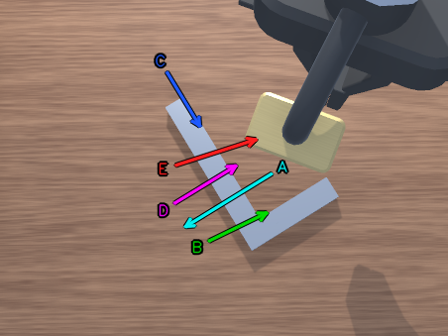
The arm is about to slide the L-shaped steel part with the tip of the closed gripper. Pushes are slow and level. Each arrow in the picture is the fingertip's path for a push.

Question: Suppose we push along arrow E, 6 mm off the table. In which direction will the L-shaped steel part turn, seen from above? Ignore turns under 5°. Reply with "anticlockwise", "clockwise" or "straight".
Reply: clockwise
